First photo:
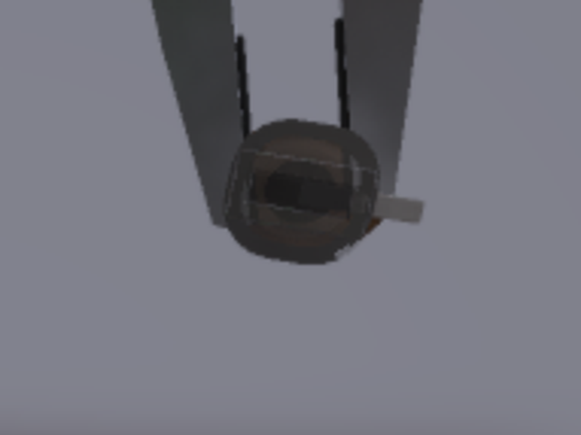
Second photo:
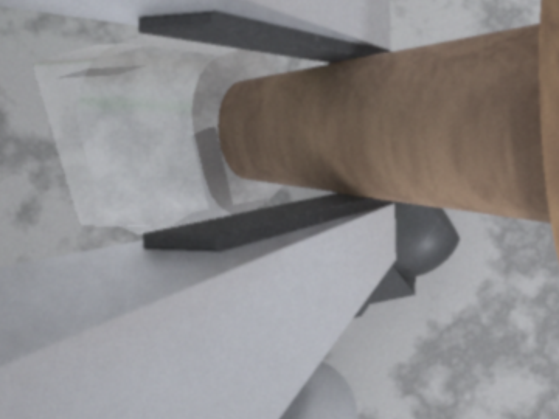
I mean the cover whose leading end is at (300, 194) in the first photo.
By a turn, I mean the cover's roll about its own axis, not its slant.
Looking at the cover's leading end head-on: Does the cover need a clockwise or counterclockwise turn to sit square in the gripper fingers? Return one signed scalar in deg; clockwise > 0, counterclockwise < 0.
-17.4
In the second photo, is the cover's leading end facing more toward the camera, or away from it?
Away
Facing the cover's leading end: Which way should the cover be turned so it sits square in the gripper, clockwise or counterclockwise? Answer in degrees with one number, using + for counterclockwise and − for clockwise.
+17.4
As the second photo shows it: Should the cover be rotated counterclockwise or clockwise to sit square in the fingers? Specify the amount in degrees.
Clockwise, 17.4°
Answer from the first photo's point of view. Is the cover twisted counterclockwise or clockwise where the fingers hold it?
Clockwise
